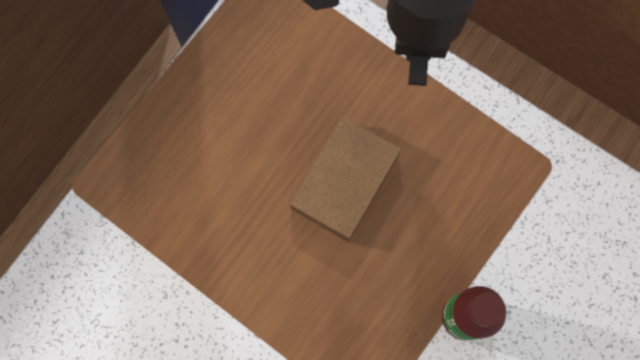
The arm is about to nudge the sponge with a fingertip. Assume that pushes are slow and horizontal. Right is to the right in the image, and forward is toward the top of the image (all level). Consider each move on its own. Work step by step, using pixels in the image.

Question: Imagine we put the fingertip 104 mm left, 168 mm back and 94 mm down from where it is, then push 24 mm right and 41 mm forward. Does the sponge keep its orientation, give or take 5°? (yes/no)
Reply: Center of mass: [345, 179]
Path: [304, 247] to [328, 207]
Looking along the push, its line passes 1 mm left of the center of mass.
That leaves almost no lever to turn it.
Answer: yes

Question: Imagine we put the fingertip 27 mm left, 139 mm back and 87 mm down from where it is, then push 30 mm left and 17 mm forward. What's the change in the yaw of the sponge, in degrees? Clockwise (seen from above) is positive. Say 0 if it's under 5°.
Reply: Center of mass: [345, 179]
Path: [381, 217] to [351, 200]
Looking along the push, its line passes 15 mm left of the center of mass.
Pushing on the left turns it clockwise.
Answer: 12

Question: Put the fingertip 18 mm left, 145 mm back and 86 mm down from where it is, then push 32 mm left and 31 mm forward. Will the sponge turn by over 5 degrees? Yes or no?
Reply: Center of mass: [345, 179]
Path: [391, 223] to [358, 192]
The line of the push goes through the center of mass.
That leaves almost no lever to turn it.
Answer: No

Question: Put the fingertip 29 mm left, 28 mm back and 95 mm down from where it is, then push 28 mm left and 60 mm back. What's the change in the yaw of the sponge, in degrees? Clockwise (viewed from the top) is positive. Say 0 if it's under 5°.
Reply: Center of mass: [345, 179]
Path: [378, 112] to [351, 168]
The line of the push goes through the center of mass.
That leaves almost no lever to turn it.
Answer: 0

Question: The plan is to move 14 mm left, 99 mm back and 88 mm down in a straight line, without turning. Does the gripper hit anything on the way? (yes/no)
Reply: Path of the gripper's tip: [415, 52] to [394, 177]
Height above the table: 99 mm to 11 mm
After 107 mm, a finger hits the sponge at [393, 146].
Answer: yes

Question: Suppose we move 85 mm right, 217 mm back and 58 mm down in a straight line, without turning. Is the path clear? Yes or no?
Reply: Path of the gripper's tip: [415, 52] to [505, 293]
Height above the table: 99 mm to 41 mm
After 193 mm, the body of the gripper hits the bottle at [487, 294].
Answer: No
